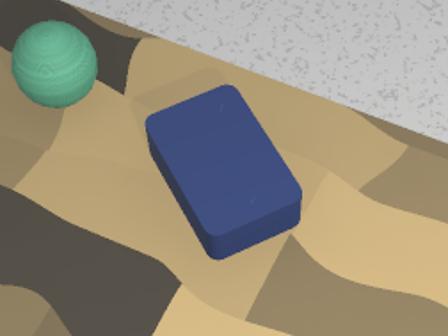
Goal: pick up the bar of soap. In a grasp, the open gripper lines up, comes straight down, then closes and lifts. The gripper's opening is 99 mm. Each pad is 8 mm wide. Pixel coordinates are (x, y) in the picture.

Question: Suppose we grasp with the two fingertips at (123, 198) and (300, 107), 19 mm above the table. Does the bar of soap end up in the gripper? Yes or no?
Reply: Yes
